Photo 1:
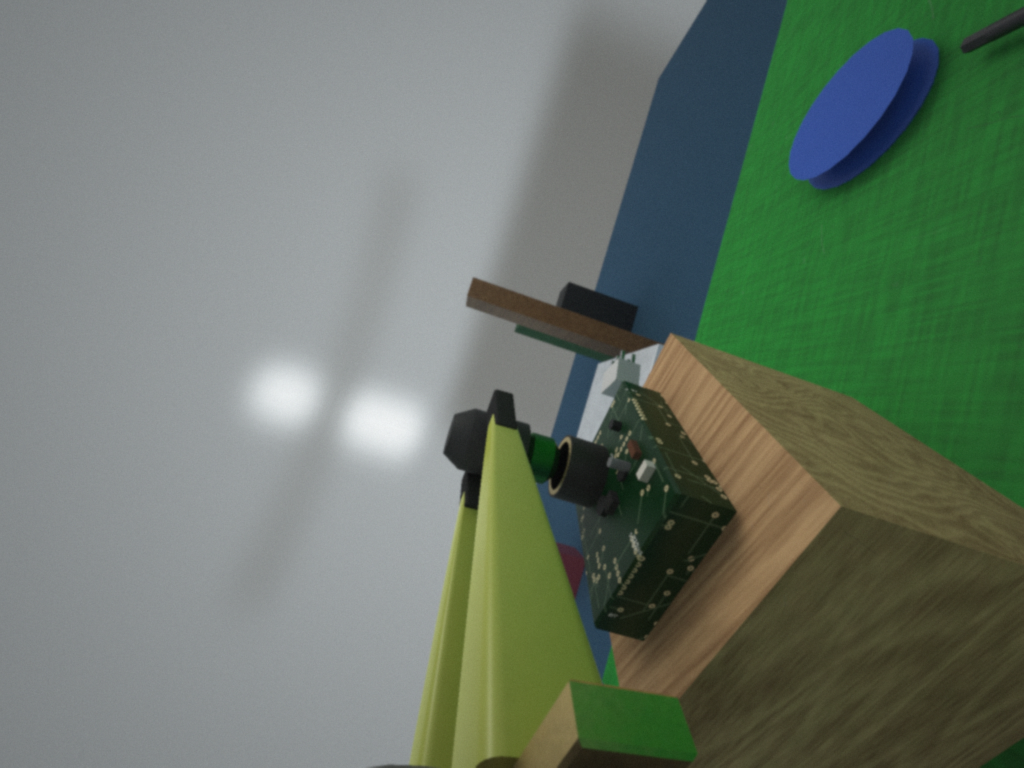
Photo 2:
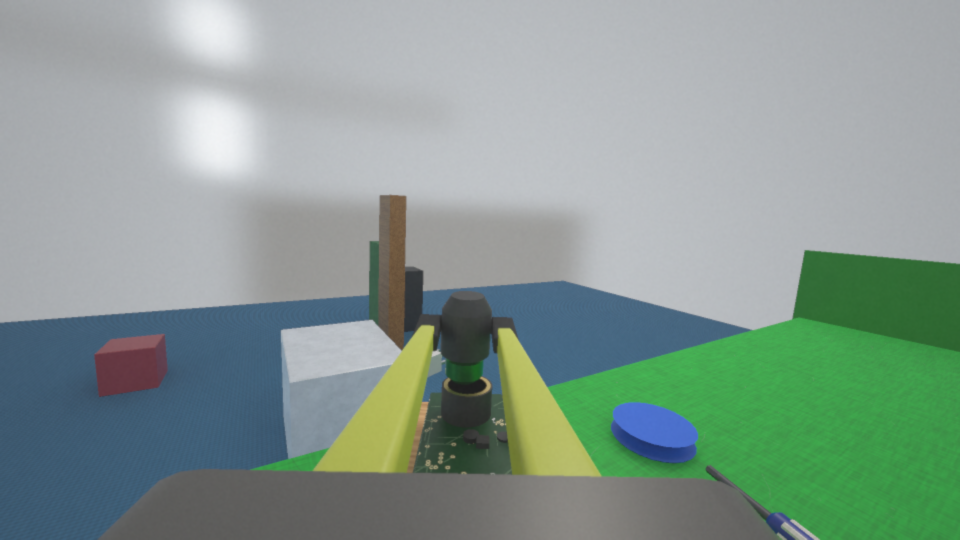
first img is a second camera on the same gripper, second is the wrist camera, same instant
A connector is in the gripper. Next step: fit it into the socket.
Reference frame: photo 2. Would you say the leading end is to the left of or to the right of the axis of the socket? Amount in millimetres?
2 mm left
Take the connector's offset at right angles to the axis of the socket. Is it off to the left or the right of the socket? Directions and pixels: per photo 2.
left
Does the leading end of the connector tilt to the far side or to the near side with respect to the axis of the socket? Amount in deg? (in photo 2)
3° to the far side
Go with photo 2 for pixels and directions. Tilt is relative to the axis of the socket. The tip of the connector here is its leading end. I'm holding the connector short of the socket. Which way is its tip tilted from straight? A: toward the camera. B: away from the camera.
B
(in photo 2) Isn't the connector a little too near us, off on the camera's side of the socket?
No
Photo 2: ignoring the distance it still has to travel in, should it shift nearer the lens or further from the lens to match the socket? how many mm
nearer the lens, 3 mm
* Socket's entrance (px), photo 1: [559, 465]
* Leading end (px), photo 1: [552, 462]
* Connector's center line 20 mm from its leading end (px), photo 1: [505, 449]
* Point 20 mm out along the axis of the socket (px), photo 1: [511, 450]
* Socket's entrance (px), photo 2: [467, 384]
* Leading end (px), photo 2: [463, 377]
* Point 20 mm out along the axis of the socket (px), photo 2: [469, 345]
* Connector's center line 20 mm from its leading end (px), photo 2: [465, 340]
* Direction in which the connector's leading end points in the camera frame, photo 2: [-0.06, 0.98, 0.20]
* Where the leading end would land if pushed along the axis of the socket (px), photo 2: [463, 381]
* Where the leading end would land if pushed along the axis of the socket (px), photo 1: [557, 464]
